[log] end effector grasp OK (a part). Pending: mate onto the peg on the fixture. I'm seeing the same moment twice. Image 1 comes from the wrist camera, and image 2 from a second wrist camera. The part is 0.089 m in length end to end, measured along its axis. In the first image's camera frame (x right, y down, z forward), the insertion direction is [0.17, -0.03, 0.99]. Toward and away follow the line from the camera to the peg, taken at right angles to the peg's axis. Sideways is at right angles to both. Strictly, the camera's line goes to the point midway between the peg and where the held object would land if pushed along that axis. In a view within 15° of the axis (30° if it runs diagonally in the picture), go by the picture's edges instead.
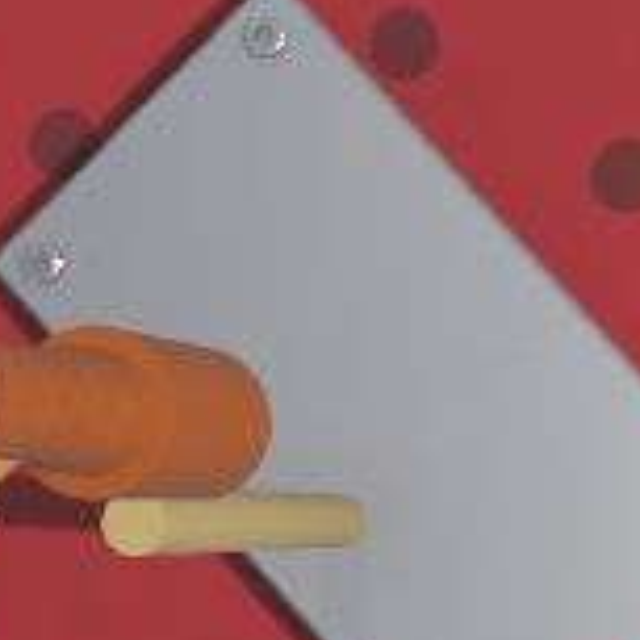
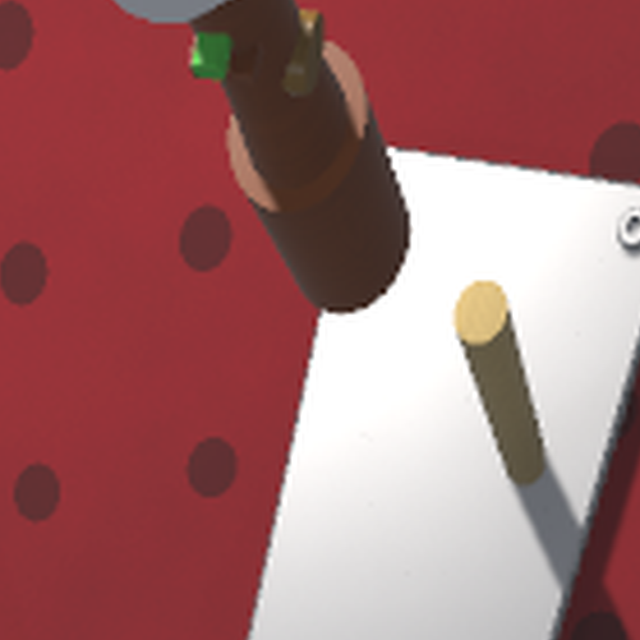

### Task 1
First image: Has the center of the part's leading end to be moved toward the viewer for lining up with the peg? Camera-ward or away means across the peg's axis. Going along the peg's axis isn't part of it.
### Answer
No

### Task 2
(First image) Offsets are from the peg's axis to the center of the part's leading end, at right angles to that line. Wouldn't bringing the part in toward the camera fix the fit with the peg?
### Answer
No

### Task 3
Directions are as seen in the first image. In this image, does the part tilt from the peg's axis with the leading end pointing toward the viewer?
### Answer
No

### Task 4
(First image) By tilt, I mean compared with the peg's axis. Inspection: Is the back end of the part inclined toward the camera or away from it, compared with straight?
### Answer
The back end is inclined 2° toward the camera.

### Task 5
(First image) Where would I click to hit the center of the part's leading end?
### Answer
(198, 423)

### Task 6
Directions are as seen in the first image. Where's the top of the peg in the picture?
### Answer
(133, 522)

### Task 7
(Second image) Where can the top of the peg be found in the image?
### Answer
(480, 312)

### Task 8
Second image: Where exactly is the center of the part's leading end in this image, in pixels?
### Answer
(350, 243)

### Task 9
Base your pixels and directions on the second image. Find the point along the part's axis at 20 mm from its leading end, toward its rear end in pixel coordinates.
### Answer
(306, 147)

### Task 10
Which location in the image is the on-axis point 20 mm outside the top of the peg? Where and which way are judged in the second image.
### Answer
(457, 237)

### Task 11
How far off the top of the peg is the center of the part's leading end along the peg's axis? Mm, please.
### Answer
10.9 mm

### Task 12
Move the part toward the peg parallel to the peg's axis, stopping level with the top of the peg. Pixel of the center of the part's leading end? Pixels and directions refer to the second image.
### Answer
(369, 283)

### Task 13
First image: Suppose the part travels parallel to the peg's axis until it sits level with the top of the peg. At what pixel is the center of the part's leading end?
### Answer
(243, 428)

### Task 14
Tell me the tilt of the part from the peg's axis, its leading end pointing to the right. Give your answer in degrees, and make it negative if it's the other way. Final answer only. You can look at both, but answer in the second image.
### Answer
0
